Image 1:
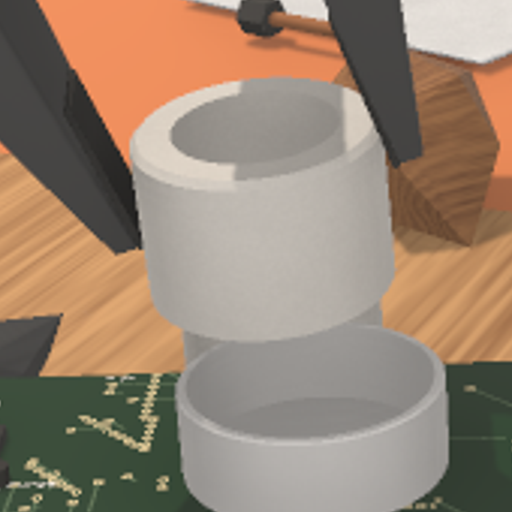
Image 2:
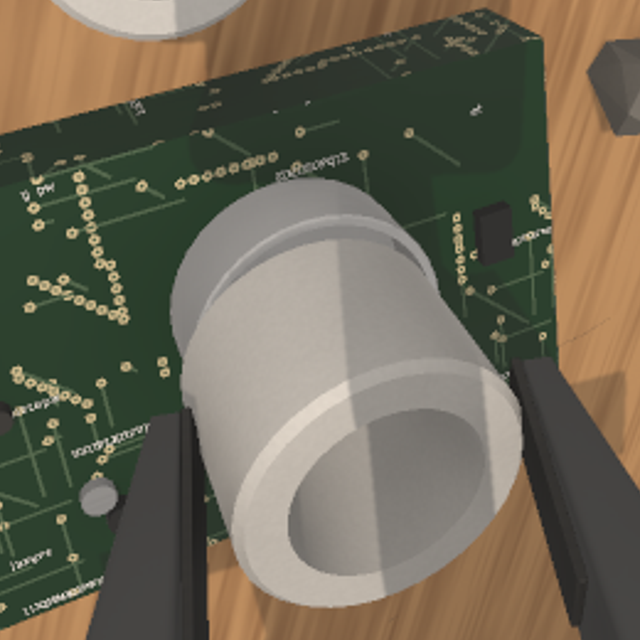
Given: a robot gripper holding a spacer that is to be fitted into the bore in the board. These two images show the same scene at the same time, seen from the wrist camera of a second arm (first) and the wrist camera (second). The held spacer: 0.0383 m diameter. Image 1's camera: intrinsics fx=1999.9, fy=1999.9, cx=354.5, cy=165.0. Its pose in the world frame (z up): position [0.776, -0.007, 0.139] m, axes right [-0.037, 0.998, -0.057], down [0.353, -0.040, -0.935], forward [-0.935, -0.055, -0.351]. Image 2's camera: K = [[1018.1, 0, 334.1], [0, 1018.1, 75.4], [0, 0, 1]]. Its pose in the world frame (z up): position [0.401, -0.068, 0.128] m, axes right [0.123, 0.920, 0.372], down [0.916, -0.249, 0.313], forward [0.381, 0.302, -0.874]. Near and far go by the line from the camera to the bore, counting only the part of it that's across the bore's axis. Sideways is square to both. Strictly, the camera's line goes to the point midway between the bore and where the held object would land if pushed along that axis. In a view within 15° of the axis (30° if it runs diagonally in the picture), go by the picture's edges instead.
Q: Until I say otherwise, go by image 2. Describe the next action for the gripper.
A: Tilt the spacer's rear end 3 degrees right and 5 degrees to the near side, pivoting on its leading end. Move the spacer 2.4 mm right and 9.3 mm to the far side. Then slide it straight in.
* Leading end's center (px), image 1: (272, 277)
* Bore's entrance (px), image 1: (310, 377)
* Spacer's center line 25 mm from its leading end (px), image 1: (255, 132)
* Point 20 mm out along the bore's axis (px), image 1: (301, 258)
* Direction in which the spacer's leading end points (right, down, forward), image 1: [0.09, 0.89, 0.44]
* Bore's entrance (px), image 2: (322, 336)
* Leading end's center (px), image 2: (314, 355)
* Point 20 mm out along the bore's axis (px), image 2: (374, 413)
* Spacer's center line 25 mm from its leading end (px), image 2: (385, 488)
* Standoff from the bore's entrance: 13.7 mm
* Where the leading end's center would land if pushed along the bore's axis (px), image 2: (282, 305)
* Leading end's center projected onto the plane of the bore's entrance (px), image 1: (279, 356)
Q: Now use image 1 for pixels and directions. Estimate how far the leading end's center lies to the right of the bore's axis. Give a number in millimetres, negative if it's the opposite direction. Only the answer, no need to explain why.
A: -4.6
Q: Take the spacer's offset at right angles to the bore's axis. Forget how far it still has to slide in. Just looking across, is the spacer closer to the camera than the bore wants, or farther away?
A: farther away
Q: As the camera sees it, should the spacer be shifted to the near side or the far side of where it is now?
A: the near side
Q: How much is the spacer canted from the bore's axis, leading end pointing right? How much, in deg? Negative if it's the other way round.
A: 2
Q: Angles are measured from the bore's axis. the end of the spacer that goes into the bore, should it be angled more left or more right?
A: left
